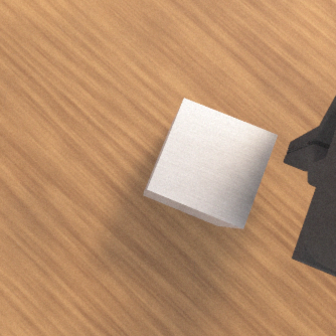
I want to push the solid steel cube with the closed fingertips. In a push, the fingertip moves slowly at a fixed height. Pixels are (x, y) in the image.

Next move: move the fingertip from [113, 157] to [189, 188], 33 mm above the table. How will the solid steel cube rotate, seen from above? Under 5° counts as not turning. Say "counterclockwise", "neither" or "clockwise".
counterclockwise
